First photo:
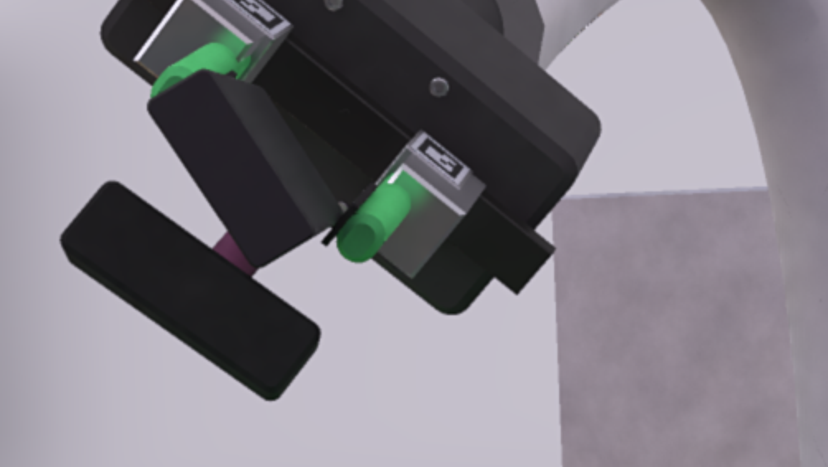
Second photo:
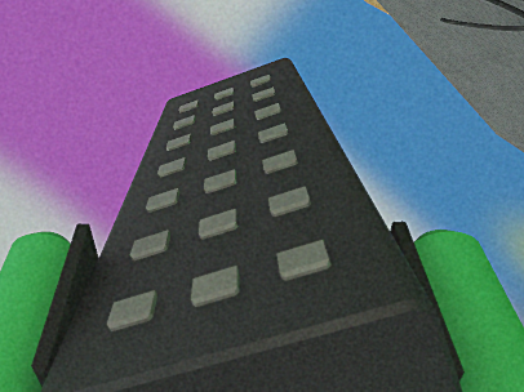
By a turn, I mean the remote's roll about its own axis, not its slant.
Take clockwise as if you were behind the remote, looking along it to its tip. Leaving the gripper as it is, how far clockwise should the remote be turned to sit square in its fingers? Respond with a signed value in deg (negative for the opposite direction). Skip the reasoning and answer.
+19
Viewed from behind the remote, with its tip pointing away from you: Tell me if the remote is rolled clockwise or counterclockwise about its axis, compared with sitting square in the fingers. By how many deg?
19° counterclockwise
